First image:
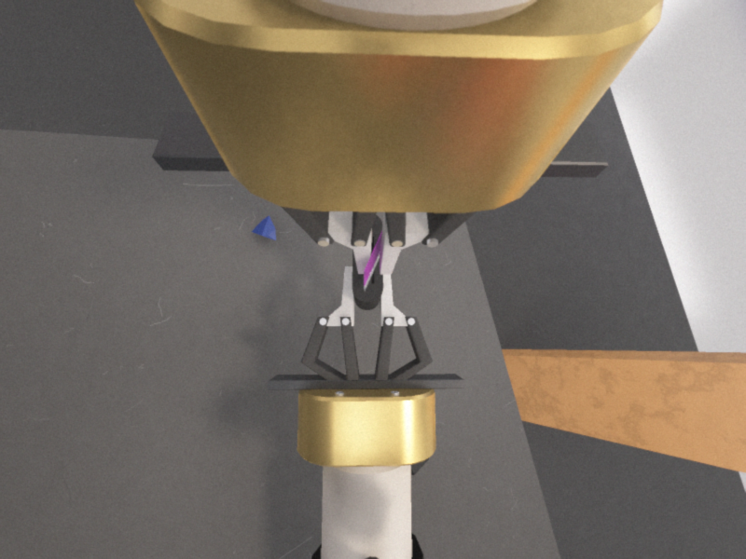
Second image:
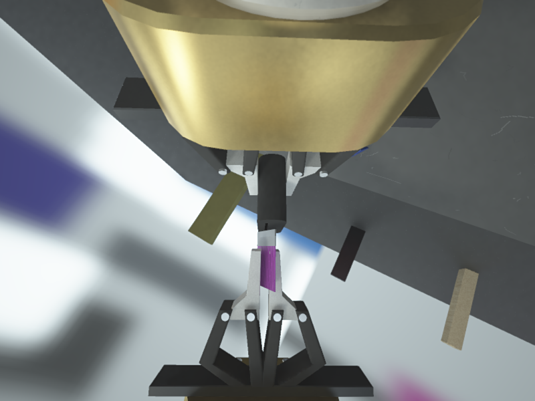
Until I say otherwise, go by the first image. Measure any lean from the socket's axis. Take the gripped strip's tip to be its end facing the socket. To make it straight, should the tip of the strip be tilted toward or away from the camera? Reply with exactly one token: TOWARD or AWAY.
AWAY
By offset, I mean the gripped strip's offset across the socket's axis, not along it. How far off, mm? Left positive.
-1 mm
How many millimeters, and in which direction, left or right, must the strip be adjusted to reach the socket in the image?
1 mm, left
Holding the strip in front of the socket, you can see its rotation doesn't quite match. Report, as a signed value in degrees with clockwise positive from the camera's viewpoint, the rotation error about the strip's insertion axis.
+23 degrees
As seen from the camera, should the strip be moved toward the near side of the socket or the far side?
far
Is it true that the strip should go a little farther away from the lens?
Yes
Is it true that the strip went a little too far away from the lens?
No
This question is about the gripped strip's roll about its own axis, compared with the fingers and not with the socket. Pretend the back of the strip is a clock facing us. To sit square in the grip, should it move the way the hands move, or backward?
It should move backward, 23°.
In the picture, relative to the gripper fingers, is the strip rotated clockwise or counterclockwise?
It's rotated clockwise.
